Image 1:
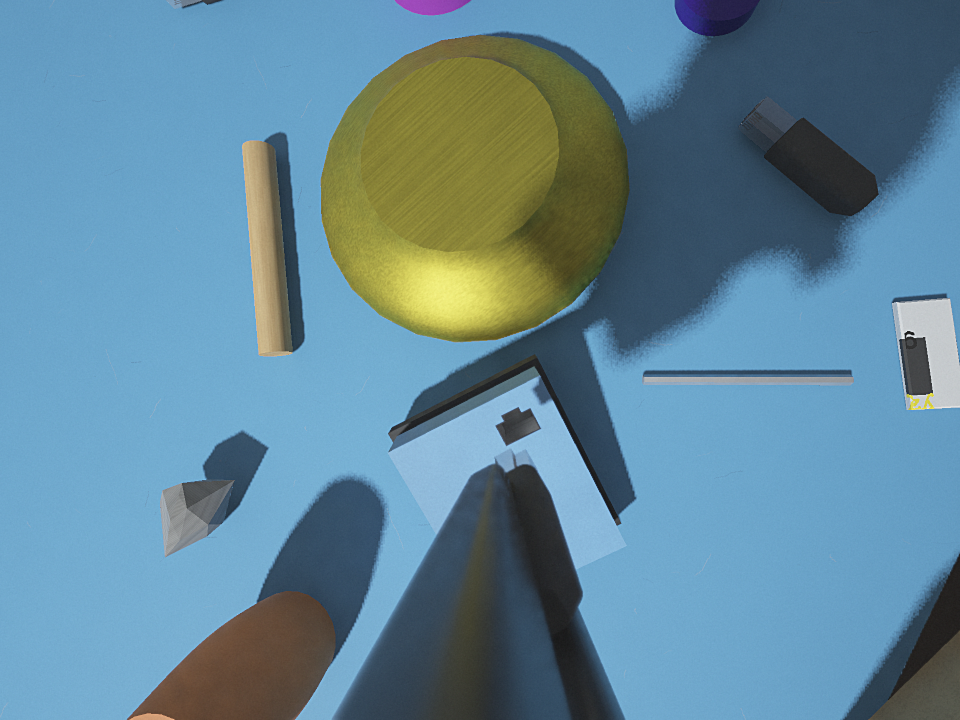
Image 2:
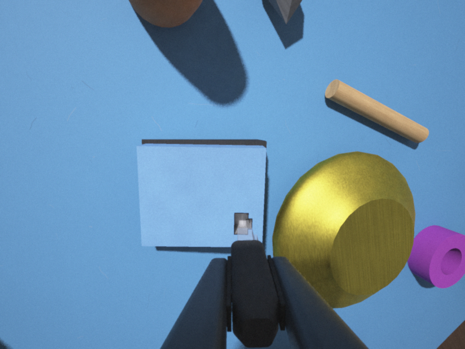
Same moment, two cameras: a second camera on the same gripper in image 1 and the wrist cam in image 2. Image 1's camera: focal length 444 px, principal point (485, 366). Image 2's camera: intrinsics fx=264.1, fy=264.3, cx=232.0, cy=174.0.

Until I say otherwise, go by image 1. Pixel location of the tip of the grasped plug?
(512, 468)
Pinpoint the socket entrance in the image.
(518, 427)
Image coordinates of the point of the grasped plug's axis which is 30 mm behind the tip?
(522, 529)
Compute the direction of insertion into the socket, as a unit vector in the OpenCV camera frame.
[-0.01, -0.18, 0.98]
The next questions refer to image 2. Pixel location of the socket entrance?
(241, 223)
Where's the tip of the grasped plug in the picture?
(244, 239)
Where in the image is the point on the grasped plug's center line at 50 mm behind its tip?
(256, 320)
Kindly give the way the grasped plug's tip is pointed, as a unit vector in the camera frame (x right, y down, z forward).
[-0.01, -0.19, 0.98]
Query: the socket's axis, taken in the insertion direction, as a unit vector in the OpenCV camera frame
[-0.01, -0.19, 0.98]
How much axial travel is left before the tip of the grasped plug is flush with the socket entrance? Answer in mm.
29.8 mm
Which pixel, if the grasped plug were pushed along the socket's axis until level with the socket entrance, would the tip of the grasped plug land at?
(241, 216)
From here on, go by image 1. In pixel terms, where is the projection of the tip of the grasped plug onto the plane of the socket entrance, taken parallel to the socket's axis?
(506, 432)
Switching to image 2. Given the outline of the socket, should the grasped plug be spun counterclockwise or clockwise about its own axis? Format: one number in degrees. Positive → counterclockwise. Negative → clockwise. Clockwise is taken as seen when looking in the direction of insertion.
-2
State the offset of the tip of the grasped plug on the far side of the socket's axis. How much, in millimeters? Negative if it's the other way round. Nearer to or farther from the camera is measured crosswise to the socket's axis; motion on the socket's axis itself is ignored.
-4.2
